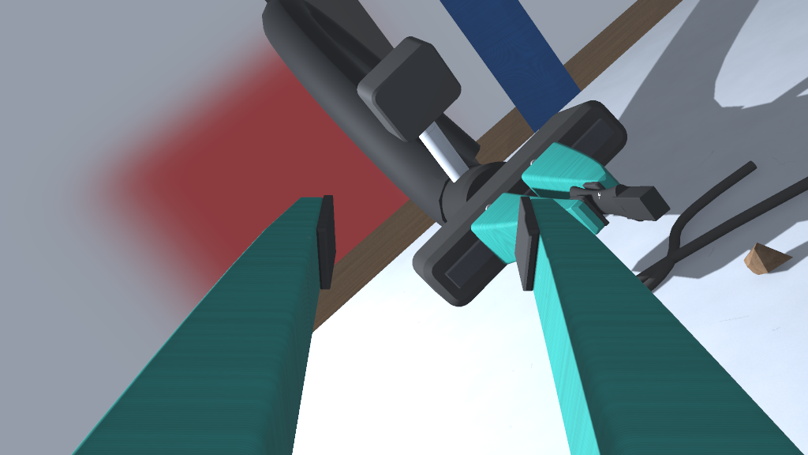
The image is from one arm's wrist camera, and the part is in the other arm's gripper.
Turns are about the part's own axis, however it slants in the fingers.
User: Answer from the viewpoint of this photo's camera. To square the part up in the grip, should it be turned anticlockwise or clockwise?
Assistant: anticlockwise
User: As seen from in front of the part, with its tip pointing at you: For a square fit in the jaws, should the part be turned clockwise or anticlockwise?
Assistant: anticlockwise
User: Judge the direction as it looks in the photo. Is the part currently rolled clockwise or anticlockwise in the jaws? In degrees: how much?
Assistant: clockwise, 6.0 degrees
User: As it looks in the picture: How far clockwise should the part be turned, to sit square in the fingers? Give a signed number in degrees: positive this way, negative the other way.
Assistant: -6.0
